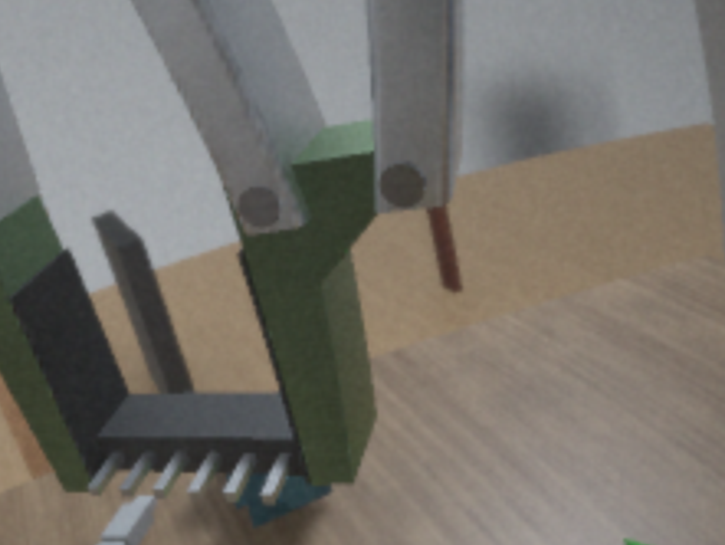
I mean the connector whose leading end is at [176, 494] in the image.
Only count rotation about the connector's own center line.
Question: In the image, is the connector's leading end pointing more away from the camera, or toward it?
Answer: Toward
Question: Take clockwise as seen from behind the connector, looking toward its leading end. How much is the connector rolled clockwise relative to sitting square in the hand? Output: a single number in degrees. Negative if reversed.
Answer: -4
